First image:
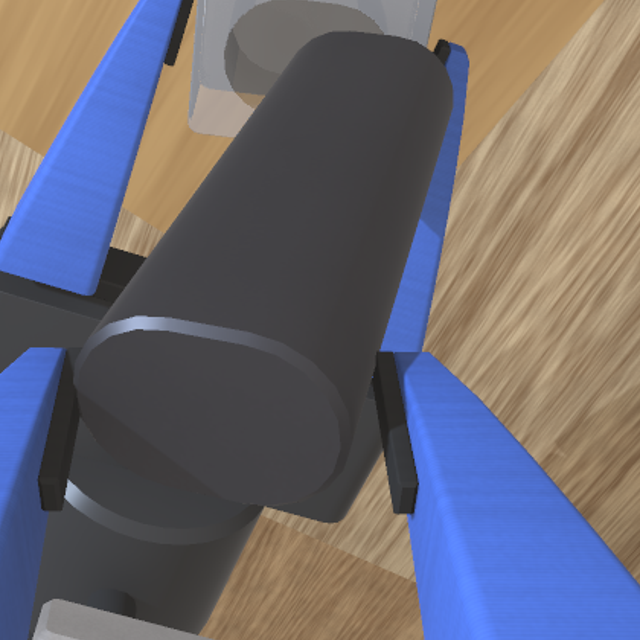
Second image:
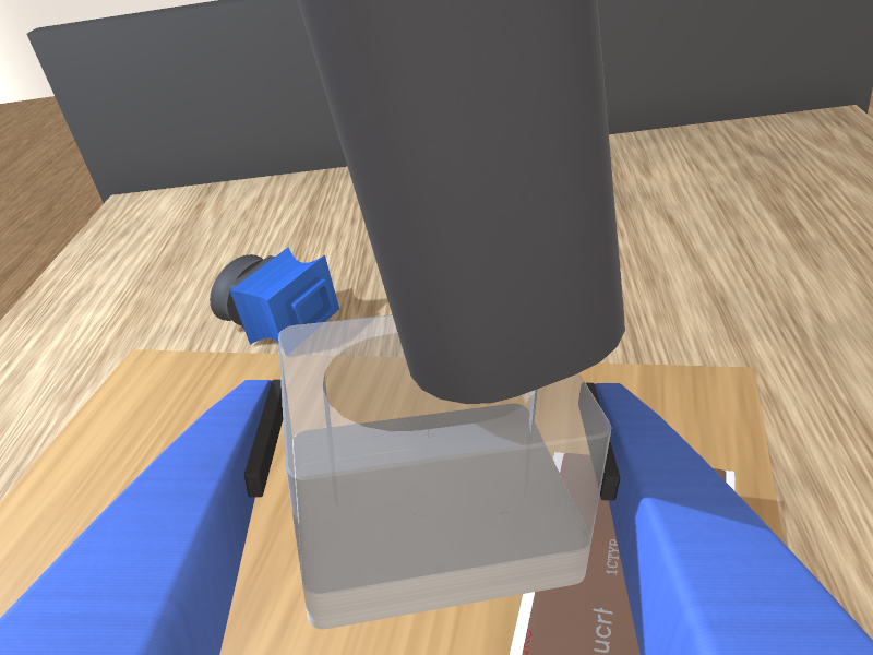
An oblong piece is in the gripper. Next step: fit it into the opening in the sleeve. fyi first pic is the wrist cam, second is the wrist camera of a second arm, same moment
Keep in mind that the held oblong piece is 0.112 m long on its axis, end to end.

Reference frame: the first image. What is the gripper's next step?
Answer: Tilt the oblong piece's tail end 12° to the right and 4° further from the camera, pivoting on its tip. Roll it 5° clockwise, as seen from its tail end. Move the oblong piece 13 mm to the left and 5 mm nearer to the camera. Then push it straight in.
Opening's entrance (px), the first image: (307, 62)
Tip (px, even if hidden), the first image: (368, 93)
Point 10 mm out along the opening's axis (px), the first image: (306, 81)
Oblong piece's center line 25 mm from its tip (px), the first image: (345, 139)
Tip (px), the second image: (515, 343)
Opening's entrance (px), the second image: (431, 374)
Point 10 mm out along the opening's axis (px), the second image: (431, 323)
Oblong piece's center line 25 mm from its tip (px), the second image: (489, 205)
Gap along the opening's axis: 6 mm
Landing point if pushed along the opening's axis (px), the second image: (513, 374)
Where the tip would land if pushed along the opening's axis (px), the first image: (367, 81)
